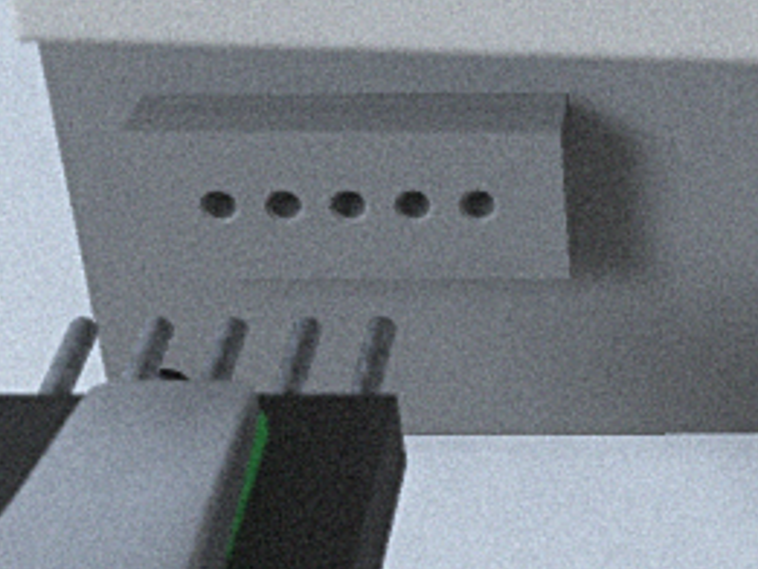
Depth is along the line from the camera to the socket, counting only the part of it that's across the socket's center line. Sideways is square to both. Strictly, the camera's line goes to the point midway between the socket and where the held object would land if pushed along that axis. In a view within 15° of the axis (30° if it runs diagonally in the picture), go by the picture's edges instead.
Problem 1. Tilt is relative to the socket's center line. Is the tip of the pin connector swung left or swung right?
It's swung left.
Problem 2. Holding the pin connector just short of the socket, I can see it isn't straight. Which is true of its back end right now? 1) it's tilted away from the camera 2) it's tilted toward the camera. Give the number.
1
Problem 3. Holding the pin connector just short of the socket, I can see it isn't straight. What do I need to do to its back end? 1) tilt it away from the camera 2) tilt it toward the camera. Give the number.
2
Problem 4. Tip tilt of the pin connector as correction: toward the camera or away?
As correction, the tip should be tilted 6° away from the camera.
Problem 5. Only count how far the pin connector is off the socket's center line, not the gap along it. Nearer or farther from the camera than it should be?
nearer
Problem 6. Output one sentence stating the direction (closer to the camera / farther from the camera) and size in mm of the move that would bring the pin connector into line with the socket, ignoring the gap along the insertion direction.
Move it 2 mm farther from the camera.
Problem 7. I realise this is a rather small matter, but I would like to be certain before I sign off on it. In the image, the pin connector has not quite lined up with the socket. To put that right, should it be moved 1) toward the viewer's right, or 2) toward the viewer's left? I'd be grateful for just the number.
1
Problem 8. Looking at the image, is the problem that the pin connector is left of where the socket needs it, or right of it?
It's left of it.
